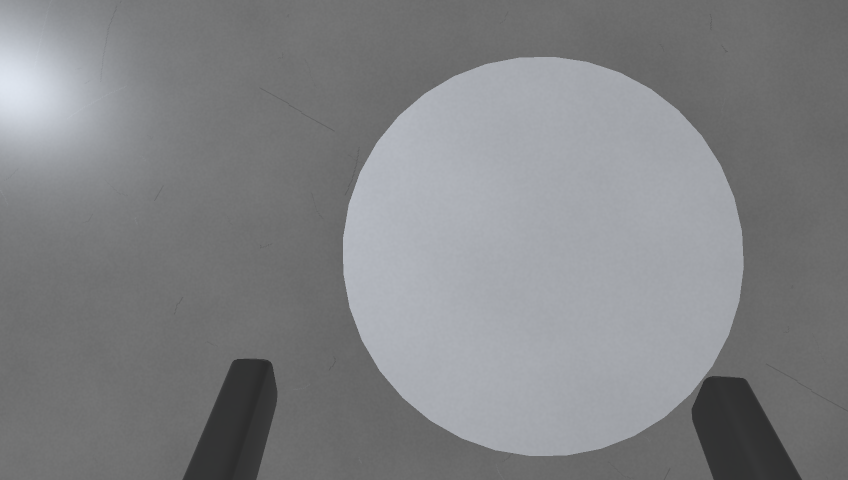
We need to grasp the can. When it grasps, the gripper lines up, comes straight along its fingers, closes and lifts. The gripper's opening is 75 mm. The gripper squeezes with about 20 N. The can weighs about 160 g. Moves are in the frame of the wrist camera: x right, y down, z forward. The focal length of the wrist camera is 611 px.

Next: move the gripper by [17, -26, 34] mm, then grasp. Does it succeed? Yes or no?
No

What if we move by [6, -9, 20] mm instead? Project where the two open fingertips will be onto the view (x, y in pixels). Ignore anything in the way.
[328, 317] and [684, 330]

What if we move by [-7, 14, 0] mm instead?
[234, 458] and [655, 475]
